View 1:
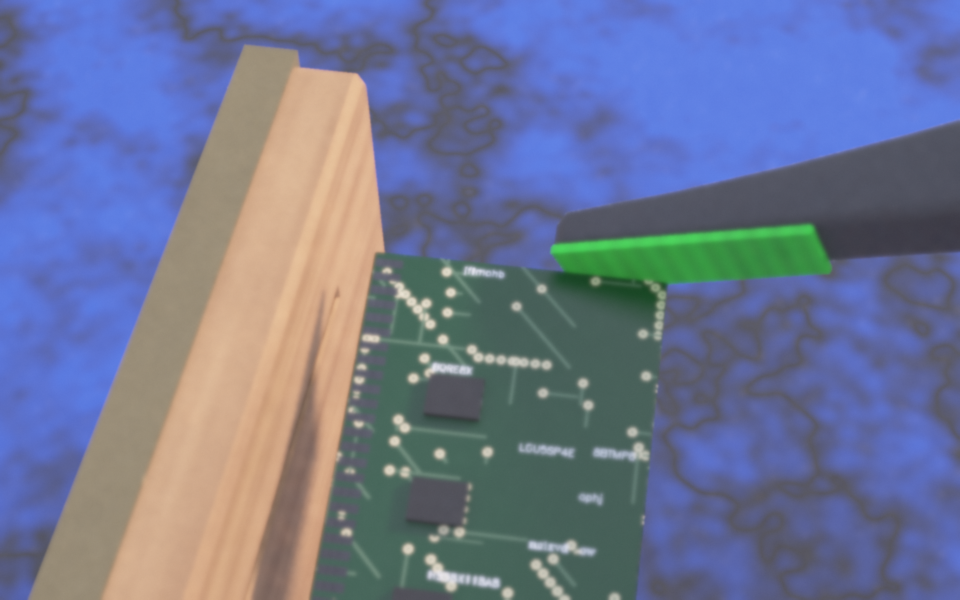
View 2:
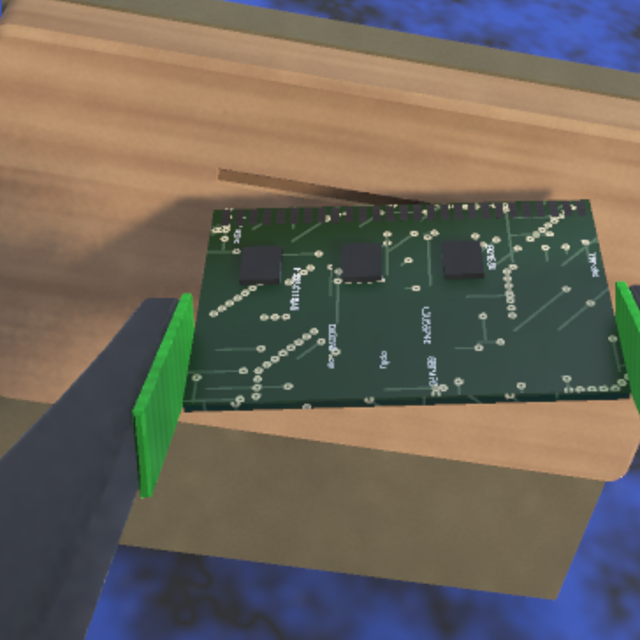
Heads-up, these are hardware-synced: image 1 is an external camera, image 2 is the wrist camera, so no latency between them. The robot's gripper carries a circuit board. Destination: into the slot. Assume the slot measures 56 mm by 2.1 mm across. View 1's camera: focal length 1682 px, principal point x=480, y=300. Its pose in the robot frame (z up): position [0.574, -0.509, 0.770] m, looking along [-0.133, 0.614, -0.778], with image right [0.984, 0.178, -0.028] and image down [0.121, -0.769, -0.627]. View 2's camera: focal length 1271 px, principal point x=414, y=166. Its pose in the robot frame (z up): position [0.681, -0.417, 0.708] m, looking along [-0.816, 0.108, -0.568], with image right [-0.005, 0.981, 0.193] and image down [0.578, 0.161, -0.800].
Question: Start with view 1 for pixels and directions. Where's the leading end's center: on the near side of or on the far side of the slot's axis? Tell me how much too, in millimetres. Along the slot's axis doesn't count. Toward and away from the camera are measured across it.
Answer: near side, 4 mm
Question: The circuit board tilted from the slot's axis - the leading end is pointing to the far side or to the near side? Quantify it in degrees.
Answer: near side, 2°
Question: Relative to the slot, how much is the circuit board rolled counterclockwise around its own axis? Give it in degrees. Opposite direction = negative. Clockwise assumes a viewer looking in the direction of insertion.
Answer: 12
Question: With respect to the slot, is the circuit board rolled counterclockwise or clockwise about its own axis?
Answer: counterclockwise
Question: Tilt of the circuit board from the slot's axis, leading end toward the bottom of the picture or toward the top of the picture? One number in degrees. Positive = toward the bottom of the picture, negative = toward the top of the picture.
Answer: 1
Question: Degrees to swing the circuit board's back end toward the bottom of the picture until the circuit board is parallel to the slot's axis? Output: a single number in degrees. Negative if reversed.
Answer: 1
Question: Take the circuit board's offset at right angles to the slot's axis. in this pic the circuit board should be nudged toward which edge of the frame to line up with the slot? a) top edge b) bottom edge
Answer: b
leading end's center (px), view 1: x=338, y=449
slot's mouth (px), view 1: x=288, y=461
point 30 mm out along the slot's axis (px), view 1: x=520, y=493
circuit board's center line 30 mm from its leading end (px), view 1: x=577, y=477
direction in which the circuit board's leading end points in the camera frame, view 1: [-0.99, -0.11, 0.10]
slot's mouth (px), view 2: x=398, y=205
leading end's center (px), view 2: x=402, y=207
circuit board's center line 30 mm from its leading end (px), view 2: x=405, y=353
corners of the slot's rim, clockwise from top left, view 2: x=221, y=171, x=572, y=227, x=569, y=237, x=219, y=182
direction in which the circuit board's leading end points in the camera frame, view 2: [-0.02, -0.60, 0.80]
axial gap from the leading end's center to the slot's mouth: 7 mm
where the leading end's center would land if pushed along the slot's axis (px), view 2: x=402, y=179
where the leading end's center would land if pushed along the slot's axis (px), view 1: x=282, y=441
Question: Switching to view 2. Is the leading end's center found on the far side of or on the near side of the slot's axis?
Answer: near side
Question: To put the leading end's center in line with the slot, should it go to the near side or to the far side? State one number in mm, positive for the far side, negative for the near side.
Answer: 5
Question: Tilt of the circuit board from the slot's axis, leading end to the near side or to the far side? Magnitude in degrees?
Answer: near side, 1°
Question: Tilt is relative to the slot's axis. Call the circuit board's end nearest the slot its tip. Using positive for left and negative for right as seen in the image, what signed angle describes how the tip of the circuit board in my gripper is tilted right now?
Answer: 2°
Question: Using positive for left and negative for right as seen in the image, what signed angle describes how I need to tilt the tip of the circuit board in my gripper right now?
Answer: -2°
